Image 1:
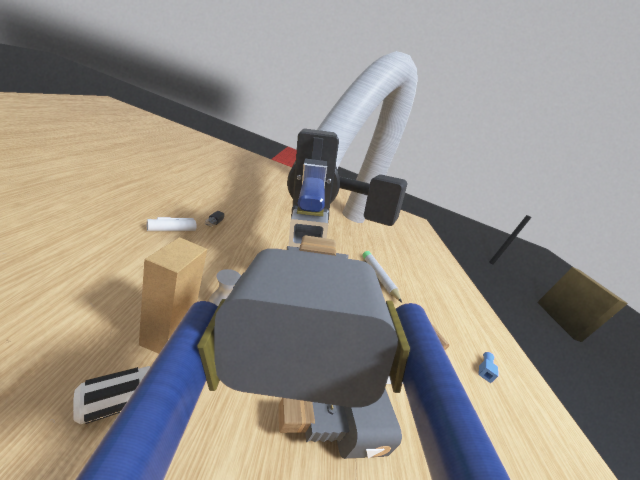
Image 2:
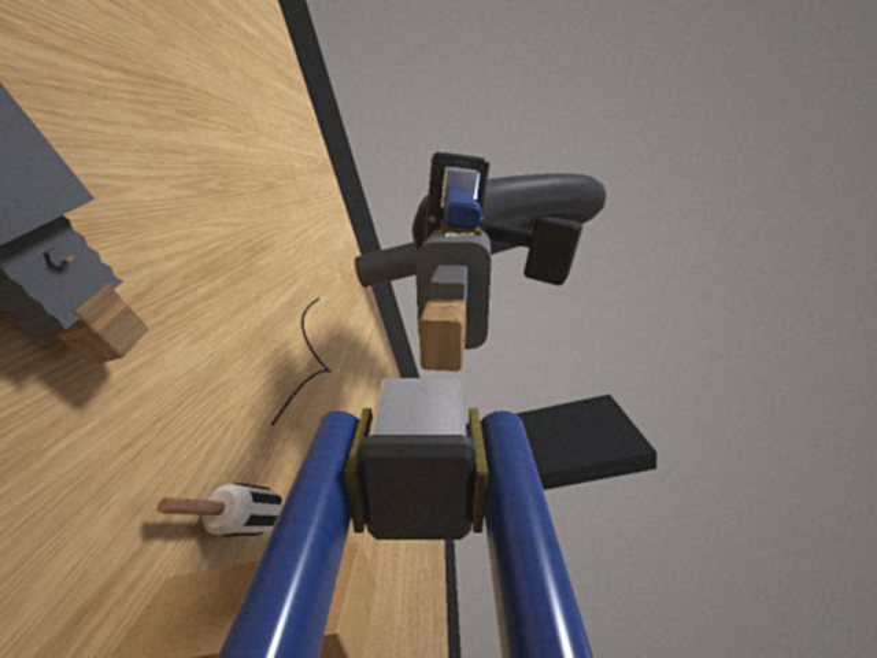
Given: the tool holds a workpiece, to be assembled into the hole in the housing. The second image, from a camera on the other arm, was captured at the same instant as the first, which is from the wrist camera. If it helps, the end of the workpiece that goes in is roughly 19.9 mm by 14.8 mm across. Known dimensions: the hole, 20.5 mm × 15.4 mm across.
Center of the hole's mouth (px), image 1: (308, 234)
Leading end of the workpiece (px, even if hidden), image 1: (318, 248)
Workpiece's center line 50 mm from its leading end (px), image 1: (312, 290)
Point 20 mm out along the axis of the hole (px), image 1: (306, 248)
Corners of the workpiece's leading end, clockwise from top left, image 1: (303, 235), (335, 239), (331, 261), (301, 256)
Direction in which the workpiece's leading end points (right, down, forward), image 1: [0.04, -0.33, 0.94]
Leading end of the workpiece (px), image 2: (440, 346)
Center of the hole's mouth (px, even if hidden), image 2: (422, 417)
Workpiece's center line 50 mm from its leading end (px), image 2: (452, 298)
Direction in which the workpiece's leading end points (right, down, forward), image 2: [-0.12, 0.40, -0.91]
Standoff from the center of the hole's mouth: 28 mm
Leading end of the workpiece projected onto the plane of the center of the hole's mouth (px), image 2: (441, 397)
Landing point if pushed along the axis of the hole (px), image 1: (318, 229)
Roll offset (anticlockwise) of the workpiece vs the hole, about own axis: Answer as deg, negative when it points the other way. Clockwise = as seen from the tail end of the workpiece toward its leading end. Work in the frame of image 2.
-1
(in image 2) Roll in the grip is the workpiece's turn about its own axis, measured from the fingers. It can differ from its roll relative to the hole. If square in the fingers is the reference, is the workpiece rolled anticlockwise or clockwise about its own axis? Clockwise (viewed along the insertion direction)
Clockwise
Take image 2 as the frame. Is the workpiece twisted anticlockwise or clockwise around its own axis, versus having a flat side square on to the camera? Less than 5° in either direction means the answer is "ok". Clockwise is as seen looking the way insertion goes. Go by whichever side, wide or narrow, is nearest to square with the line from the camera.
Clockwise
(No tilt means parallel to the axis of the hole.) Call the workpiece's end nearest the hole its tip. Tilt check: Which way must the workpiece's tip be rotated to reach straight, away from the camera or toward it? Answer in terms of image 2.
The tip must be rotated 3° away from the camera.
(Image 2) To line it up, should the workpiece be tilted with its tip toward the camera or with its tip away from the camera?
Tilt it 3° with its tip away from the camera.
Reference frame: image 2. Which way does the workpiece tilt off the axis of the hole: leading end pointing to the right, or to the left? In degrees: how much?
Left, 7°
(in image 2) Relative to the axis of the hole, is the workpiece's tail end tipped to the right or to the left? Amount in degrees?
Right, 7°
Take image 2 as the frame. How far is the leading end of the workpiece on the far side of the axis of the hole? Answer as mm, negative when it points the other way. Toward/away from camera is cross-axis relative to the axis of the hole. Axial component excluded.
-7
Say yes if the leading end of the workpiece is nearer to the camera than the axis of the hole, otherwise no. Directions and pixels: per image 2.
Yes
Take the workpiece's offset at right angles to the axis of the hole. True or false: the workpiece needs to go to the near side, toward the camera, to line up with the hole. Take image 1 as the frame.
False
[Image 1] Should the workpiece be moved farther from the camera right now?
Yes
